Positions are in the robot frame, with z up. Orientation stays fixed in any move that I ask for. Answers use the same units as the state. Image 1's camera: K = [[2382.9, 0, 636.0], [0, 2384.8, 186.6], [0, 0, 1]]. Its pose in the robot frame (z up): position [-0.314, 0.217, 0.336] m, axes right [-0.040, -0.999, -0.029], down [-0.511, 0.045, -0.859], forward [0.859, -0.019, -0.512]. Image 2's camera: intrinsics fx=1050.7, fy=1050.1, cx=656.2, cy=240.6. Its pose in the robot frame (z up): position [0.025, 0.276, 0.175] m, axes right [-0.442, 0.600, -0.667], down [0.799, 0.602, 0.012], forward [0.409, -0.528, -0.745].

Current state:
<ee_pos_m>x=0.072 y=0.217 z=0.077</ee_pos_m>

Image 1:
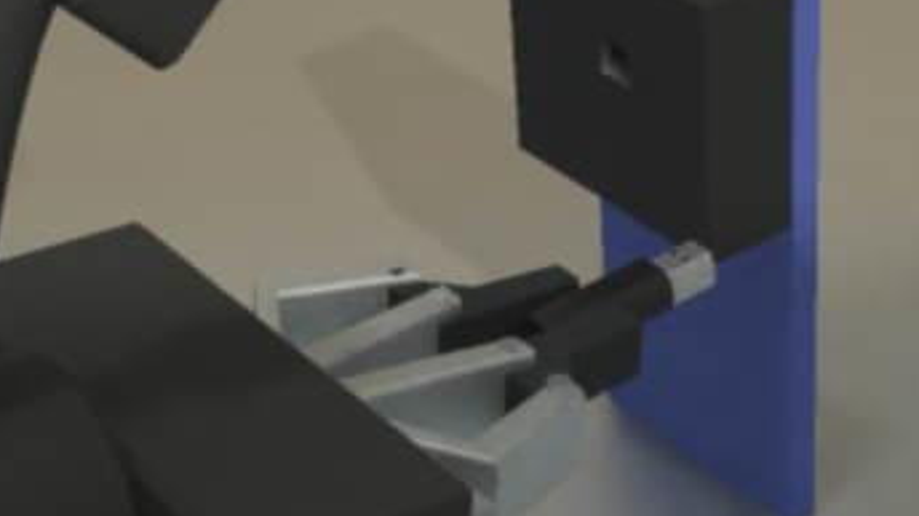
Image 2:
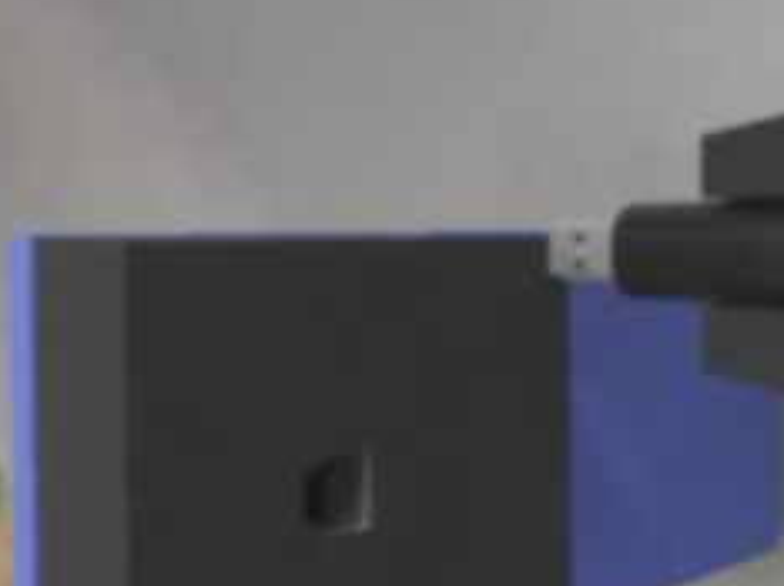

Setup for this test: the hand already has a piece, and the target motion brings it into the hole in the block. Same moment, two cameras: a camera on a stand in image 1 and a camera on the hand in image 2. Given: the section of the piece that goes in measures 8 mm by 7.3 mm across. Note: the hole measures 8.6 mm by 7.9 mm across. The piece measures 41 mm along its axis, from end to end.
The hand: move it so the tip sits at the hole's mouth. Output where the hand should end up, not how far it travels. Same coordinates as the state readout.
x=0.093 y=0.233 z=0.112
